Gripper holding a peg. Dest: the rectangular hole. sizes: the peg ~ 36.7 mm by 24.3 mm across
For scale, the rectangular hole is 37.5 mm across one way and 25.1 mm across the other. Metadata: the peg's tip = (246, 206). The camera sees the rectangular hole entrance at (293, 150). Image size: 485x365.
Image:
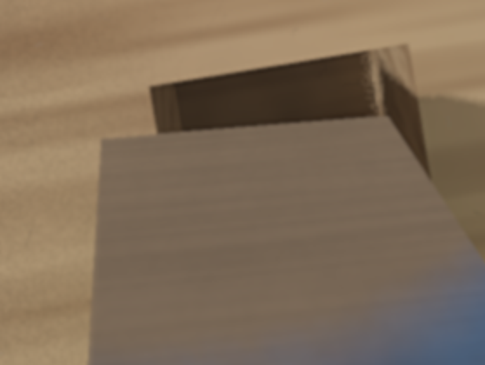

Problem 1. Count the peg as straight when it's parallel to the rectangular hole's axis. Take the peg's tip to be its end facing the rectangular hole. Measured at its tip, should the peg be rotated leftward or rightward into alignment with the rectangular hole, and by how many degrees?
Rightward, 5°
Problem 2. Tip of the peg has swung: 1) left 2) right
1
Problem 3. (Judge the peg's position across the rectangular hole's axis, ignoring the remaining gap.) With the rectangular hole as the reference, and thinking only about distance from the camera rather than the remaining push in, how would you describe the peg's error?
Further from the camera than the target
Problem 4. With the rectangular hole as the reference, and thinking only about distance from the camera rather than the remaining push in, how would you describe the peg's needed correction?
Closer to the camera
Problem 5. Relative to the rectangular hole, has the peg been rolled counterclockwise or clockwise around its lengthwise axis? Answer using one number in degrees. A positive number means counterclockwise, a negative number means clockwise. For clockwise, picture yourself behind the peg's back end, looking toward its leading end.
-8
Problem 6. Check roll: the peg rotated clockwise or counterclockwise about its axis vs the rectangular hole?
clockwise
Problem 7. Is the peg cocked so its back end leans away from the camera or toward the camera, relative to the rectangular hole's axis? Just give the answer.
away
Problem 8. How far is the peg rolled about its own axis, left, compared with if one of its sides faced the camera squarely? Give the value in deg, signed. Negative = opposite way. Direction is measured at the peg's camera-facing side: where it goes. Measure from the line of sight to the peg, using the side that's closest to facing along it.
-12
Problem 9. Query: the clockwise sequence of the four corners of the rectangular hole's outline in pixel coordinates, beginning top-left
(148, 85), (409, 43), (436, 215), (177, 258)
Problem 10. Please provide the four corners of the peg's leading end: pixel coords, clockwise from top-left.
(111, 141), (375, 120), (371, 267), (118, 293)
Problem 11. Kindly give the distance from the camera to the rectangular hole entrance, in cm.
11.2 cm
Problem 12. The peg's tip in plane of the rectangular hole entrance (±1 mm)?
no
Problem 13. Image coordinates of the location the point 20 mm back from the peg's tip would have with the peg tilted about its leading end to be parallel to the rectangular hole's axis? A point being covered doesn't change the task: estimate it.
(257, 307)
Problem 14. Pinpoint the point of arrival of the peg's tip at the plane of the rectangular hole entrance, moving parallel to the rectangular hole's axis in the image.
(243, 177)
